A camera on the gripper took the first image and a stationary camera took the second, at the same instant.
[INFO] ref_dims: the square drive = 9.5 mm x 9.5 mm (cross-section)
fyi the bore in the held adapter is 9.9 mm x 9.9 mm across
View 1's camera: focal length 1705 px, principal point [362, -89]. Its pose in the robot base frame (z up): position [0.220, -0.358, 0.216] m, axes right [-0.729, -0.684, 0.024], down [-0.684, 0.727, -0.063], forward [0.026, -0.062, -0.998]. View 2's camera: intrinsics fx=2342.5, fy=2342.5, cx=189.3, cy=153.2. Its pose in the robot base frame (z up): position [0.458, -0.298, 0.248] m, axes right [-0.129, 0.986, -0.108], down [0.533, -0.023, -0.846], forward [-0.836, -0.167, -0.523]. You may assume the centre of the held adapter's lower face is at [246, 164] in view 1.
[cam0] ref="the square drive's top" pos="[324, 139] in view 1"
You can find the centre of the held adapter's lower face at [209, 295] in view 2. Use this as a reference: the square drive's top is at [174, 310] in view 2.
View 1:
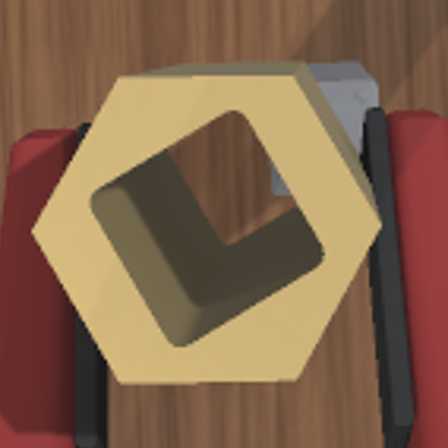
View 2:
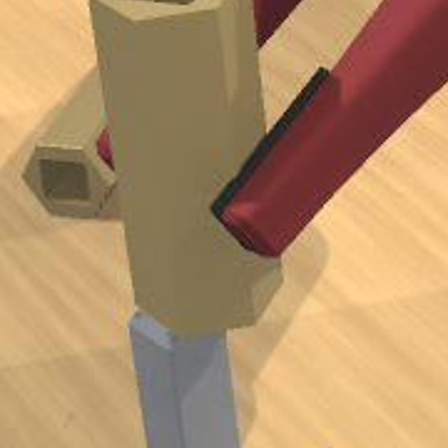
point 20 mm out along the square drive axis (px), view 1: [325, 158]
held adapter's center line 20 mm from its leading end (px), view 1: [232, 186]
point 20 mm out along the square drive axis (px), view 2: [156, 181]
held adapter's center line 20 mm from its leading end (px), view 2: [192, 163]
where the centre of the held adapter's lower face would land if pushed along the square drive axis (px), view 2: [213, 325]
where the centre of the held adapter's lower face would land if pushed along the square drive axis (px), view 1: [249, 159]

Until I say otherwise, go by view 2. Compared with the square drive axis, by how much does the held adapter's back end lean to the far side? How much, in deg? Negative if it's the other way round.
0

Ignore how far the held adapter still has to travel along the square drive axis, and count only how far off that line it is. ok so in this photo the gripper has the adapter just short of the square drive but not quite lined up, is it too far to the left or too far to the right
too far to the right

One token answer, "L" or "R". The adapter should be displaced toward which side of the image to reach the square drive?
L

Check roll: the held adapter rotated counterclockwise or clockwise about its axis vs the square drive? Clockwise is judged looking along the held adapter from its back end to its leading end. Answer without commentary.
counterclockwise

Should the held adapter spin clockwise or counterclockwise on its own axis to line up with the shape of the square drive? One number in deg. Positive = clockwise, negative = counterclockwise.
+28

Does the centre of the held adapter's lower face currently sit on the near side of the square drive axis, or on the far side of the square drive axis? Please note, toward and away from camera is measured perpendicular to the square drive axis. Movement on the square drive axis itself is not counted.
near side

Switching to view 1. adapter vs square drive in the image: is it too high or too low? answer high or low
low

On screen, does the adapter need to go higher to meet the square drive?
Yes
